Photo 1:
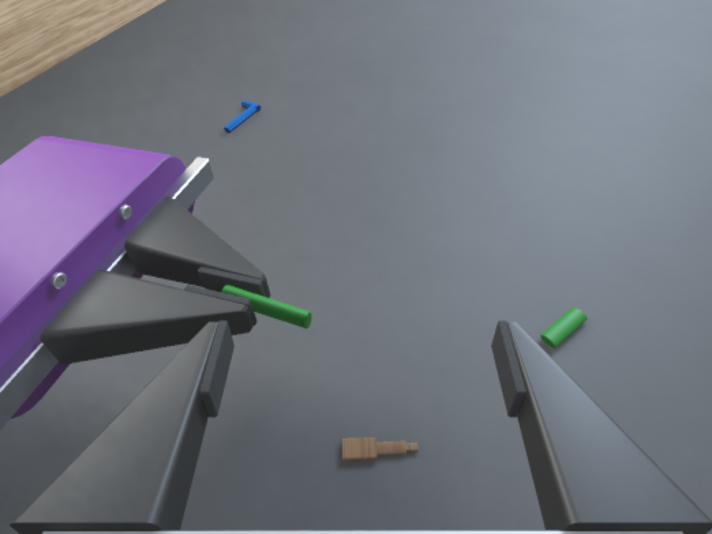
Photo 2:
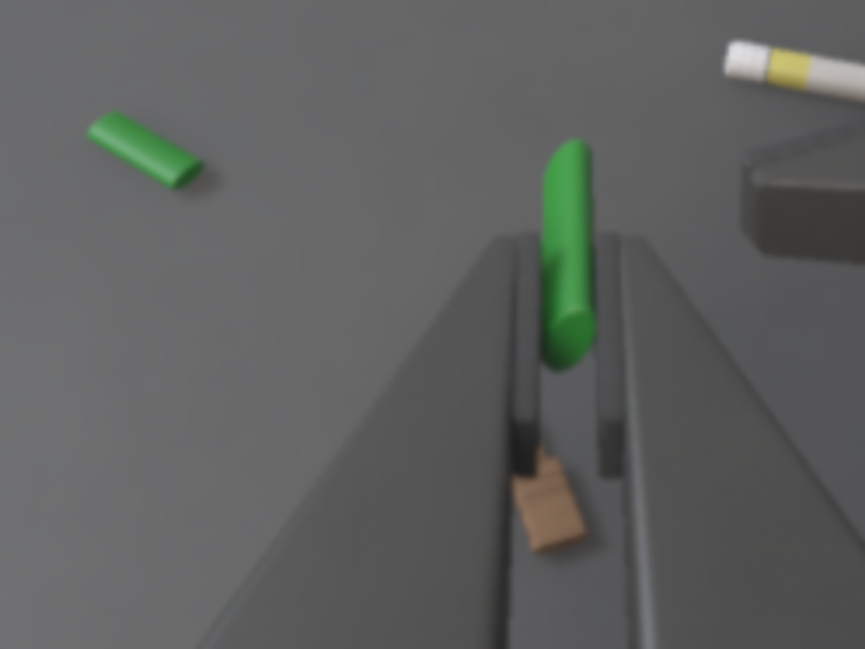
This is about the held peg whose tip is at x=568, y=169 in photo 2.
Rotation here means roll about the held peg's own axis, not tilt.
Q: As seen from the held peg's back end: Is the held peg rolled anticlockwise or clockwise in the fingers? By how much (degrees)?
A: Clockwise, 19°

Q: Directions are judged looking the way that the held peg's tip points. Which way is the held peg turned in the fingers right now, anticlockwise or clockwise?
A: Clockwise
